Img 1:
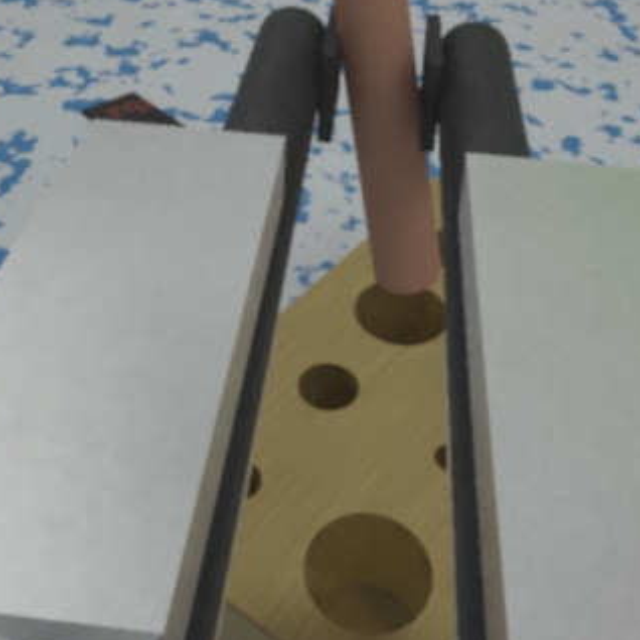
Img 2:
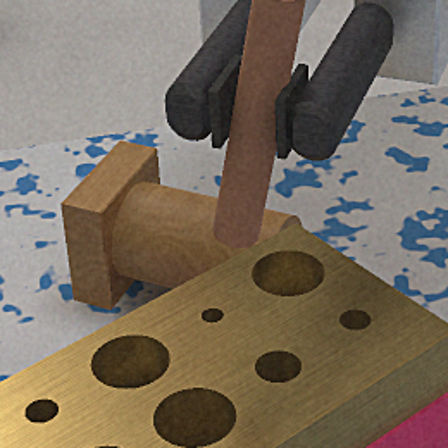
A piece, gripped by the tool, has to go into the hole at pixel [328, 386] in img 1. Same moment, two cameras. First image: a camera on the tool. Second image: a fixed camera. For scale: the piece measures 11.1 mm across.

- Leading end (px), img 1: (407, 270)
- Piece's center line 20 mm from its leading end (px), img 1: (393, 166)
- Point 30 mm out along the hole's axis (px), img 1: (337, 250)
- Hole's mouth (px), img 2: (278, 366)
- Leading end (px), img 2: (235, 232)
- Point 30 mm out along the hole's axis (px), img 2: (275, 268)
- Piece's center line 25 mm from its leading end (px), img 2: (251, 147)
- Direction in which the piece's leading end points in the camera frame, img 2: [-0.14, 0.81, 0.57]
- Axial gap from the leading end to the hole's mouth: 32.6 mm
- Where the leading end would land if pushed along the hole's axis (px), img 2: (241, 338)
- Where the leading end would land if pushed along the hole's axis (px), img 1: (392, 423)

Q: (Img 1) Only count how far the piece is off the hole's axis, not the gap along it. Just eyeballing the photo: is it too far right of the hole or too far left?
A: It's too far right.

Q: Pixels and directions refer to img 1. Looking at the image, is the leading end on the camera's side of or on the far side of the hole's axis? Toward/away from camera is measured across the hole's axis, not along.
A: Camera's side

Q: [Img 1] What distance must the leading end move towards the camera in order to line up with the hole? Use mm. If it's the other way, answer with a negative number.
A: -6.9

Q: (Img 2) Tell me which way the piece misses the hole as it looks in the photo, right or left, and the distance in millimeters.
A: Left, 8.7 millimeters

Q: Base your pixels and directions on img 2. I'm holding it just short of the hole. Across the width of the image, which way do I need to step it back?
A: To the right.
